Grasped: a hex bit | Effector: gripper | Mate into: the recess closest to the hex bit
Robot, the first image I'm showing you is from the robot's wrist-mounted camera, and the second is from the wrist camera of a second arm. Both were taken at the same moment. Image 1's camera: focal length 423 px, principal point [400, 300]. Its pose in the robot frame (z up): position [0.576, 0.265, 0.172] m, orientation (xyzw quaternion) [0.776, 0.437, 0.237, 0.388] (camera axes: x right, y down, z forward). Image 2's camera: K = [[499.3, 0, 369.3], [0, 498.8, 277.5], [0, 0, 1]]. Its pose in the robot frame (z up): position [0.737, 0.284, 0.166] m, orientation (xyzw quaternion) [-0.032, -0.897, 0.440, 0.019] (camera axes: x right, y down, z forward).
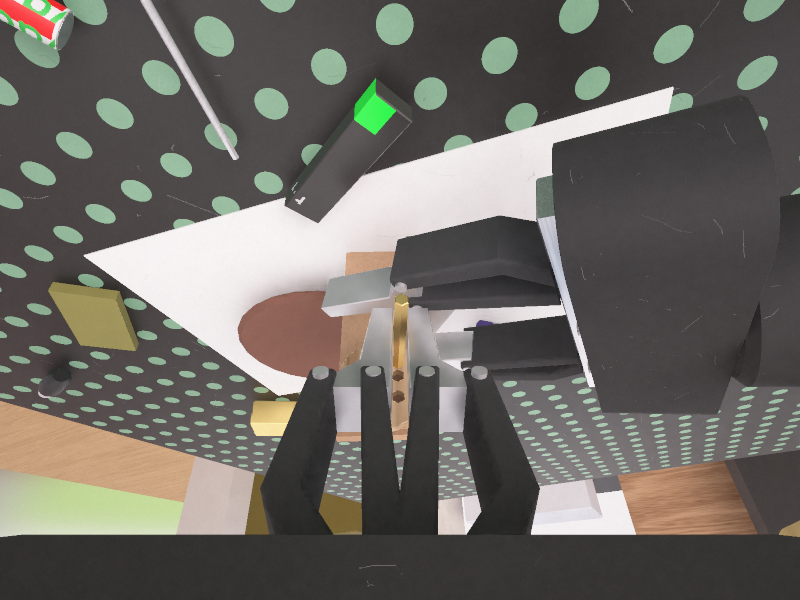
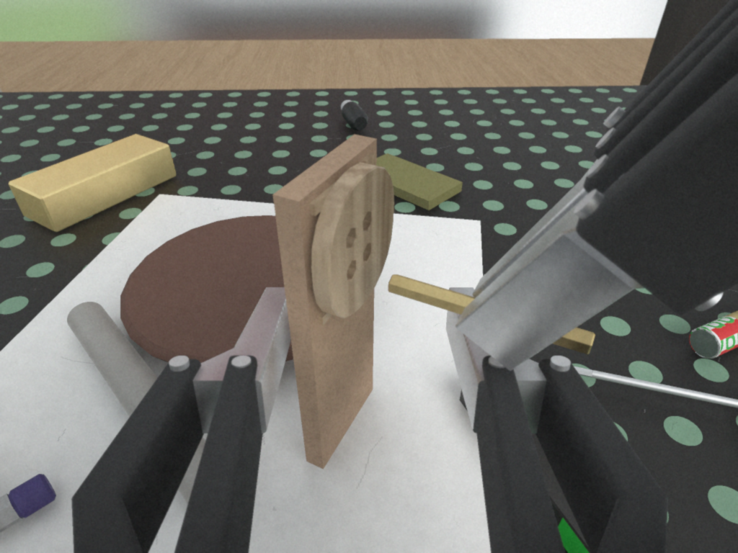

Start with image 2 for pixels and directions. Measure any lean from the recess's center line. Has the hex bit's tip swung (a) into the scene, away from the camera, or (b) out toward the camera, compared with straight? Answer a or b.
a
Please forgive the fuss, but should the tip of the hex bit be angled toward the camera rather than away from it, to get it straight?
Yes
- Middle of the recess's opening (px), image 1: [397, 375]
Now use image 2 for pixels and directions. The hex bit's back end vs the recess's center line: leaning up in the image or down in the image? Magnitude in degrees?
0°
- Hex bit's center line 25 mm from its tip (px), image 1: [399, 335]
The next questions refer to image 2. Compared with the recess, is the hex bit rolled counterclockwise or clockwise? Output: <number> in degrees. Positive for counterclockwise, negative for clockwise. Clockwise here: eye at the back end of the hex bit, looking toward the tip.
-2
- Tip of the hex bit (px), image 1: [397, 363]
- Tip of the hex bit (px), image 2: [391, 282]
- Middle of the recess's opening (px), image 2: [352, 270]
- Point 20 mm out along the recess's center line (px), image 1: [397, 354]
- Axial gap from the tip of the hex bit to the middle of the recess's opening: 1.2 cm
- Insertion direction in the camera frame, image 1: [0.00, 0.59, 0.81]
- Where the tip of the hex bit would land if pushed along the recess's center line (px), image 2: [352, 270]
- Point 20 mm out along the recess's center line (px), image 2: [420, 291]
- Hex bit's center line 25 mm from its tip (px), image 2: [483, 310]
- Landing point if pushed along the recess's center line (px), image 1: [397, 375]
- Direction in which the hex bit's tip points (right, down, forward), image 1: [-0.03, 0.57, 0.82]
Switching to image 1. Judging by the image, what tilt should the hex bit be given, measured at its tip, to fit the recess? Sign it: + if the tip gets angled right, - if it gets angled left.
2°
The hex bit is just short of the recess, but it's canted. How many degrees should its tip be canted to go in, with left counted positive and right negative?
-2°
